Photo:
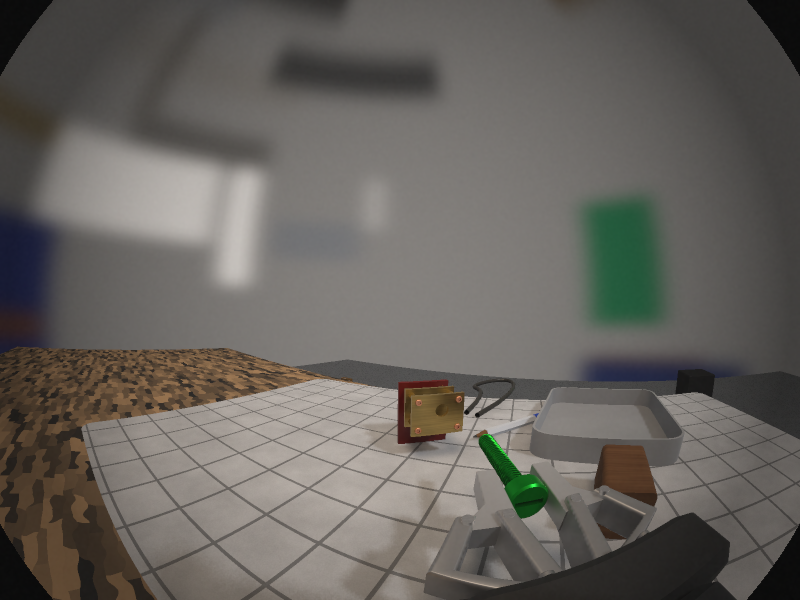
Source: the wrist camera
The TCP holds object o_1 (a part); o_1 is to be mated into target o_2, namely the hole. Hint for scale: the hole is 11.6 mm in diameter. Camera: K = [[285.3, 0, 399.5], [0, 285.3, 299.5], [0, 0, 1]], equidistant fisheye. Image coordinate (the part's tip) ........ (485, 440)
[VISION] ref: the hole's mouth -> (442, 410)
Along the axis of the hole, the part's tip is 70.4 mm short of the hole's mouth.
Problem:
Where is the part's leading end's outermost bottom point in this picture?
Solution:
(484, 447)
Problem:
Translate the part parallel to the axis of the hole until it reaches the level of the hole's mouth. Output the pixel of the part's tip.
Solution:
(445, 408)
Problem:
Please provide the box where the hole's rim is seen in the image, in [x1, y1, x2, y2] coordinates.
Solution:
[435, 403, 448, 416]
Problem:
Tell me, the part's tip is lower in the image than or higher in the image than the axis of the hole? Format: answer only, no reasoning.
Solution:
higher
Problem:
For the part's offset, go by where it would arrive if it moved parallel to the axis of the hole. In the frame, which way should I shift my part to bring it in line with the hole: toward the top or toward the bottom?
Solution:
bottom
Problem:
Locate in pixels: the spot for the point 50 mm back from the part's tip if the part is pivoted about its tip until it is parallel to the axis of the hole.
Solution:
(533, 476)
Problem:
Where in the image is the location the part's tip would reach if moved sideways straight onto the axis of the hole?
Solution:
(481, 443)
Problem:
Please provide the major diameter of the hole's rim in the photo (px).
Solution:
14 px
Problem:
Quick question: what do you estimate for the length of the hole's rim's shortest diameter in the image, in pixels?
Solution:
12 px
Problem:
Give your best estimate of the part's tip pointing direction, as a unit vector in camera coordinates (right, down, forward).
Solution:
[0.00, 0.05, 1.00]
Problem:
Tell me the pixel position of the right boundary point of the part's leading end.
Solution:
(492, 439)
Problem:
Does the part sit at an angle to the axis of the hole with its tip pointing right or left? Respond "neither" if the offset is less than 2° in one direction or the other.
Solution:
right
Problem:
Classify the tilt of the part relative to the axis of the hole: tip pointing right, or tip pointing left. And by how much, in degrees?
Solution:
right, 12°
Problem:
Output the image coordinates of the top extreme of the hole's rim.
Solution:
(442, 403)
